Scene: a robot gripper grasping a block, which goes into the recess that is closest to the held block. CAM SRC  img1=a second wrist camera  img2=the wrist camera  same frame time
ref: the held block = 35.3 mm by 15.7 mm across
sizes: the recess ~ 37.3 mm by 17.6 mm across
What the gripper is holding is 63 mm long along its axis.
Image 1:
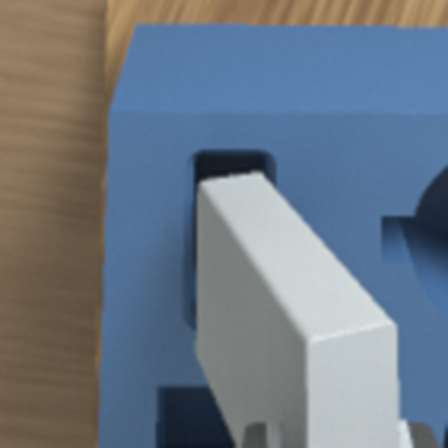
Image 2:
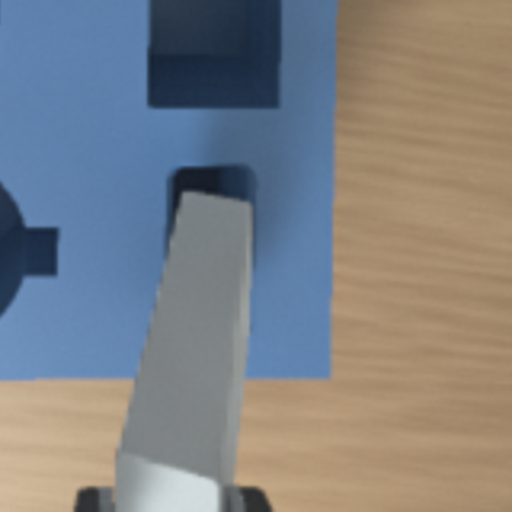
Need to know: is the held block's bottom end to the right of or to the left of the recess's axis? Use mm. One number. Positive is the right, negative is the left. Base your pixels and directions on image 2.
0
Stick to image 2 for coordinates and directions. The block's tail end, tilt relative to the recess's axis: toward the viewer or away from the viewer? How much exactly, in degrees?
3° away
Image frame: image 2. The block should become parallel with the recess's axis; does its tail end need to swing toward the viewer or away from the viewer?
Toward
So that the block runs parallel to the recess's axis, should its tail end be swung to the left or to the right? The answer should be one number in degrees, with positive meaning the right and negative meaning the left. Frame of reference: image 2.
+19
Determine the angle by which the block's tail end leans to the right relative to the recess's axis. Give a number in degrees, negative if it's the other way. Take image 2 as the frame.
-19
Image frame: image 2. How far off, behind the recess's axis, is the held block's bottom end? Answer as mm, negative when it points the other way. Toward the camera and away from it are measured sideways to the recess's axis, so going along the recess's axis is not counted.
-1
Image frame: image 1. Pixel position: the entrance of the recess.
(229, 239)
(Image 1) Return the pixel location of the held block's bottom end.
(230, 263)
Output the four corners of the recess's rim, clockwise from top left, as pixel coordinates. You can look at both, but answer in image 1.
(194, 157), (269, 157), (265, 322), (189, 322)
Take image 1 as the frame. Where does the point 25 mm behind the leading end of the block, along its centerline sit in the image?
(269, 324)
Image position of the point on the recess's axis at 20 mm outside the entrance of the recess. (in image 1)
(229, 301)
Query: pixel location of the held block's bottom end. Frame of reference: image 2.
(215, 269)
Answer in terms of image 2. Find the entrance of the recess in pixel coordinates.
(210, 252)
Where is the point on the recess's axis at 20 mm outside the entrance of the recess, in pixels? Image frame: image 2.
(227, 308)
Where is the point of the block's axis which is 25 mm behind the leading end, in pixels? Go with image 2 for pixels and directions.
(199, 362)
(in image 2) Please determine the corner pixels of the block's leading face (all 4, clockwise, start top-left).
(182, 189), (253, 202), (248, 349), (178, 333)
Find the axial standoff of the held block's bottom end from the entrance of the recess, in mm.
7
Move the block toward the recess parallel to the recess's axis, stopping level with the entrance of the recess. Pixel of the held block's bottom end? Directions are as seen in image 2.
(209, 250)
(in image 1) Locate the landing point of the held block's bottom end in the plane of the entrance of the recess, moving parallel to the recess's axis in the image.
(230, 241)
